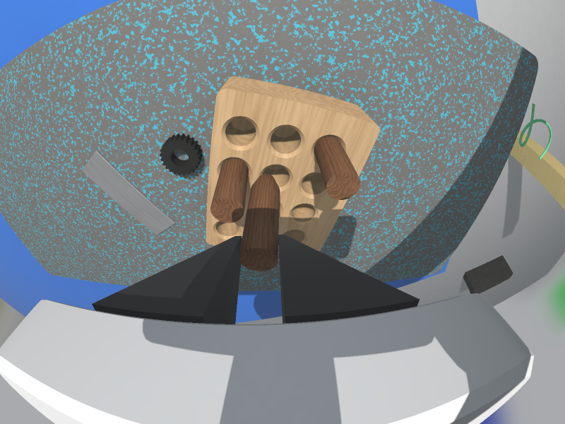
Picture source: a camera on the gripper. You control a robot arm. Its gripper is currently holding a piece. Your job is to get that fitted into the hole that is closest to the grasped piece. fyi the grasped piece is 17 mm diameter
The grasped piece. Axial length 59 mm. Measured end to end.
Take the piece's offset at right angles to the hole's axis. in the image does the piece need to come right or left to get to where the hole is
right

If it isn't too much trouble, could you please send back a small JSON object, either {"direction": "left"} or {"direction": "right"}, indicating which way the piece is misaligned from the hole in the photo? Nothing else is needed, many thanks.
{"direction": "left"}

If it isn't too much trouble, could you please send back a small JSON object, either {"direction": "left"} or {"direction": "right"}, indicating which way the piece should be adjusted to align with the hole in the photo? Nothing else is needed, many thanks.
{"direction": "right"}

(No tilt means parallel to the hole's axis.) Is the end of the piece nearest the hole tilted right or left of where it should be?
right
